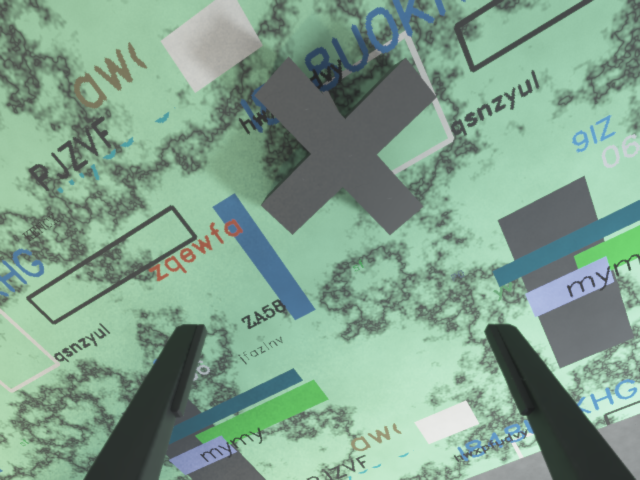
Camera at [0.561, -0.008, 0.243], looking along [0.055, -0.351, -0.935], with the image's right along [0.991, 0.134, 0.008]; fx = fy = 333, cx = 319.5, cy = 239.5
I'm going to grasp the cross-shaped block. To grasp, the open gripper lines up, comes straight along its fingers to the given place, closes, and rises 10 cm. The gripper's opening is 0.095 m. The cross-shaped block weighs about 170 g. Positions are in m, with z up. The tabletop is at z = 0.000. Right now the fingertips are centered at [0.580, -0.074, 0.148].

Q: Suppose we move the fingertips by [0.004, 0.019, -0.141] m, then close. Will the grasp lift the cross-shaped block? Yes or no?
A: No

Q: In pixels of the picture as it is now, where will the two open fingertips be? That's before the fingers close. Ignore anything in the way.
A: [273, 187] and [405, 187]
